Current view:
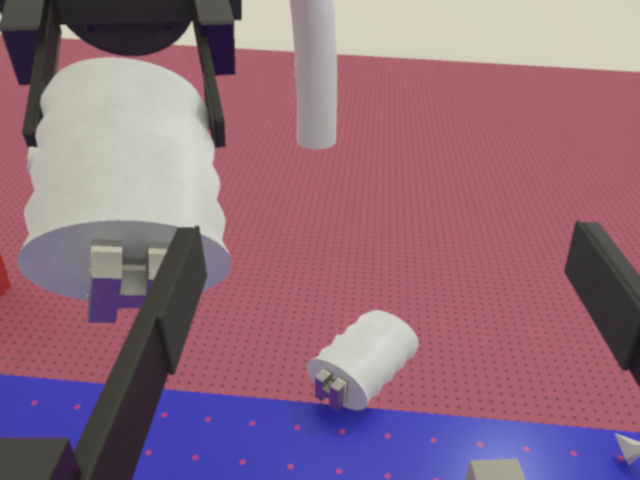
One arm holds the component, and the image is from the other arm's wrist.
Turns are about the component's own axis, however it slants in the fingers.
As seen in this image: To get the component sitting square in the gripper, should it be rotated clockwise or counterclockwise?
Counterclockwise
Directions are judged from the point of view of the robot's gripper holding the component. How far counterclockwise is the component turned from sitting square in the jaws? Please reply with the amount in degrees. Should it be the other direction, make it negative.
14
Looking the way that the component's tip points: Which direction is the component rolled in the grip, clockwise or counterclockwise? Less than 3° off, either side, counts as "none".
Counterclockwise
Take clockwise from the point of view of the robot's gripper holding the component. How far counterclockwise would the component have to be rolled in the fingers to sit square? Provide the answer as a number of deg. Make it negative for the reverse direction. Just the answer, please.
-14
